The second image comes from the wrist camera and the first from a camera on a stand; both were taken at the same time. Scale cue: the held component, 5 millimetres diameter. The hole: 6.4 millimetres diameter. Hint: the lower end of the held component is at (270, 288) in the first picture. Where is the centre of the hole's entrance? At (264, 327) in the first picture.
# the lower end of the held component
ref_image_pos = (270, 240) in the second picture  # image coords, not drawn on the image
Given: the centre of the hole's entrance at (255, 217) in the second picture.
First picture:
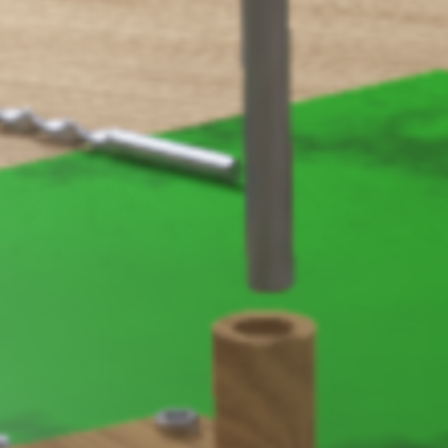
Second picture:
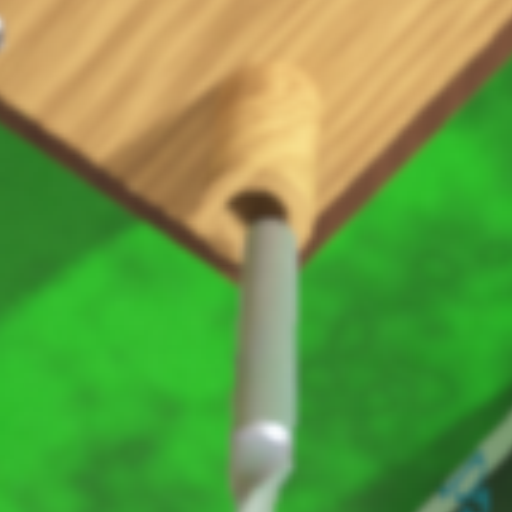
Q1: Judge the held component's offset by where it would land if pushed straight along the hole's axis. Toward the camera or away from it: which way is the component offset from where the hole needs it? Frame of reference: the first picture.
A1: Away
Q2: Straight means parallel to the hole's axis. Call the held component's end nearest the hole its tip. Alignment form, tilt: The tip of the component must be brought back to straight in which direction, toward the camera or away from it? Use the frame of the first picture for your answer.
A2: The tip must be brought back 3° away from the camera.
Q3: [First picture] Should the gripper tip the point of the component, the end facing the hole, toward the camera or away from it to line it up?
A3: Away from it
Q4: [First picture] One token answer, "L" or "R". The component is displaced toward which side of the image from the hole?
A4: R
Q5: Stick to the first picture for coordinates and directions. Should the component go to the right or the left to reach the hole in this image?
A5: The left
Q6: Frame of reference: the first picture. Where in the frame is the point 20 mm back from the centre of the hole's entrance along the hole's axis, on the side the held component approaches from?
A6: (262, 137)
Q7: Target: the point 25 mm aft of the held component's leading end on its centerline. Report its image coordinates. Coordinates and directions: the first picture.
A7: (265, 47)
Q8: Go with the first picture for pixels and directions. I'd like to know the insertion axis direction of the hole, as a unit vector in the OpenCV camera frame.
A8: [0.02, 0.95, 0.32]
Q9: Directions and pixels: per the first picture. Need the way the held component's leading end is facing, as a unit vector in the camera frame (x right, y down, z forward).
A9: [0.03, 0.96, 0.28]
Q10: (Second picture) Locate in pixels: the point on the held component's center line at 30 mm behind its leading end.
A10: (261, 436)
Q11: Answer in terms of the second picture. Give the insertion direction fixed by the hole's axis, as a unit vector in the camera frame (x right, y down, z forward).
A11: [0.02, -0.50, 0.86]
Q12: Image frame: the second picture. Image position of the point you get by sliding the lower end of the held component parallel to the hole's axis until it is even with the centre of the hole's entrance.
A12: (272, 219)
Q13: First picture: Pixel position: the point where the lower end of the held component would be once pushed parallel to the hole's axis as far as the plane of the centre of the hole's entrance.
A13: (270, 322)
